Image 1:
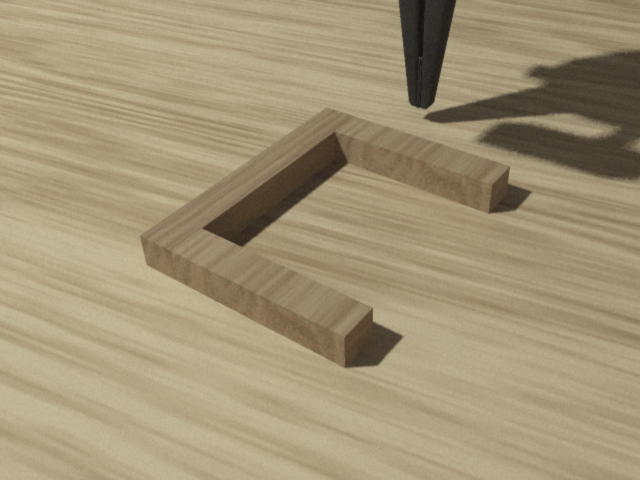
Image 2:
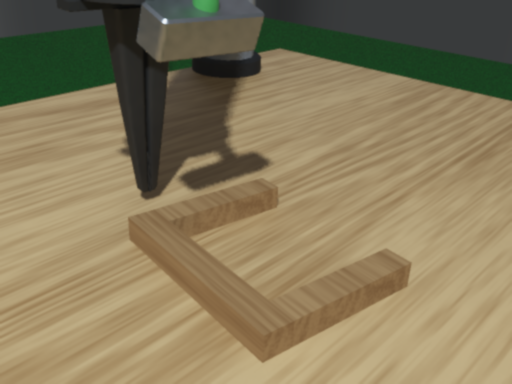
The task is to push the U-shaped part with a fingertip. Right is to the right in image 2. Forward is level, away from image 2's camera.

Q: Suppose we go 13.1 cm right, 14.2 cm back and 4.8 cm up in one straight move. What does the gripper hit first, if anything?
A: Nothing
